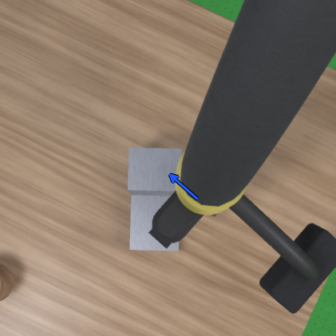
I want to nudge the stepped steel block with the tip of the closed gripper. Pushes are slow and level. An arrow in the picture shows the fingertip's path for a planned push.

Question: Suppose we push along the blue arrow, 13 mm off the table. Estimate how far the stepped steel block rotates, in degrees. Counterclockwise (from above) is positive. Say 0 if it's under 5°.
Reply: 25
